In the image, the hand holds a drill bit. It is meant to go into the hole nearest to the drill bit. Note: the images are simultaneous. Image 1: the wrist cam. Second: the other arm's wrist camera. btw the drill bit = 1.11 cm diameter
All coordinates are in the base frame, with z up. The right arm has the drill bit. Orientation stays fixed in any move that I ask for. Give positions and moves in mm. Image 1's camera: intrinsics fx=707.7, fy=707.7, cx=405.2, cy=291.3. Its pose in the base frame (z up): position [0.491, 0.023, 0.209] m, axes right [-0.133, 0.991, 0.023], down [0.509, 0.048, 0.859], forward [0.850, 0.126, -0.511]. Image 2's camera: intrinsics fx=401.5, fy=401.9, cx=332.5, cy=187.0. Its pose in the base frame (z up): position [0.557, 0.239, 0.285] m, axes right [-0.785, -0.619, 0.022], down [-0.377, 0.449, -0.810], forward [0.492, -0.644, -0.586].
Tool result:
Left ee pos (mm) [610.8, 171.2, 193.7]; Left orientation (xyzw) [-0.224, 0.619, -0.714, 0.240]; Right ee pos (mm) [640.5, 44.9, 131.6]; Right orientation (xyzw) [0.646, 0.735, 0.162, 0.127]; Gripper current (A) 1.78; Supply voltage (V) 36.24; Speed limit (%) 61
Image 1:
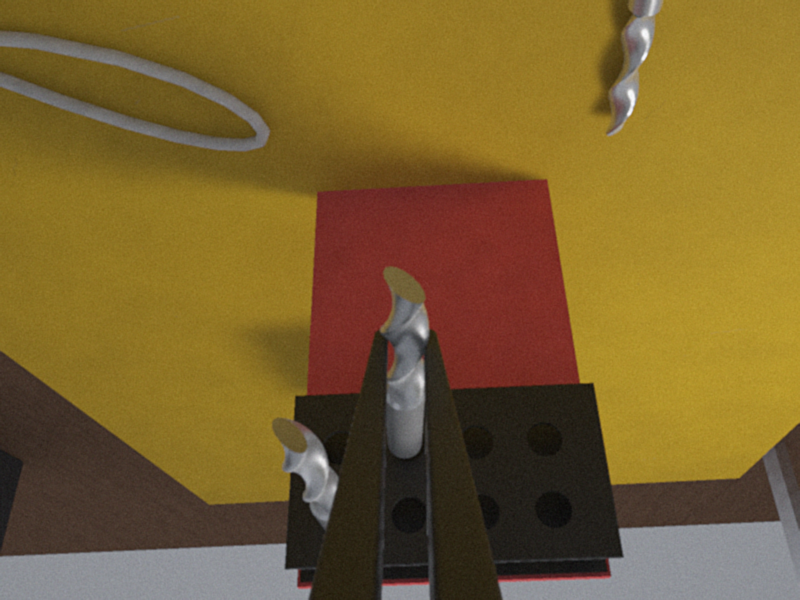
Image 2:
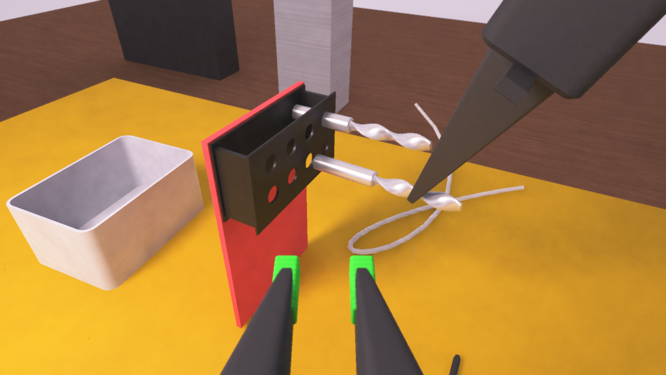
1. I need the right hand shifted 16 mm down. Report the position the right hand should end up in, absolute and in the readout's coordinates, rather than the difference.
[640.5, 44.9, 115.6]
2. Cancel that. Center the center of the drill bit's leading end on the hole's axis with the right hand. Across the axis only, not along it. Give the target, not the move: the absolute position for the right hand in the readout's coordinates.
[640.4, 45.6, 130.9]
